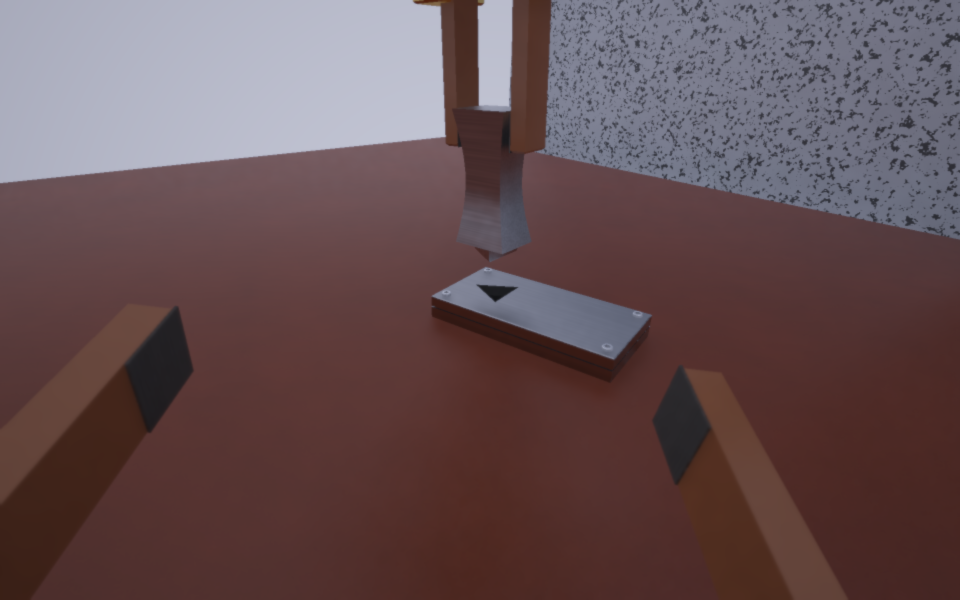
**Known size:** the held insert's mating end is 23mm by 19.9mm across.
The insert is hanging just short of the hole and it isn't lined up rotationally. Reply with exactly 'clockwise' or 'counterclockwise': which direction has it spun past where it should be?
clockwise
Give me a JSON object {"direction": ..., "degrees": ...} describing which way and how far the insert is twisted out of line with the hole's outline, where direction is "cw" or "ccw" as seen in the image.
{"direction": "cw", "degrees": 6}
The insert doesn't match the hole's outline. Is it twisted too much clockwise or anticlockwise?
clockwise
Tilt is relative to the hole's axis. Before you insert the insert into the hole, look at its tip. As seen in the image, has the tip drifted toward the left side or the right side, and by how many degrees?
The right side, 2 degrees
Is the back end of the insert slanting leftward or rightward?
It slants leftward.
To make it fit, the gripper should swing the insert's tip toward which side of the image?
Left
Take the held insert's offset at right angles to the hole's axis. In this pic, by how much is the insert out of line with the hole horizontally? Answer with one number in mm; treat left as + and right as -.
+2 mm
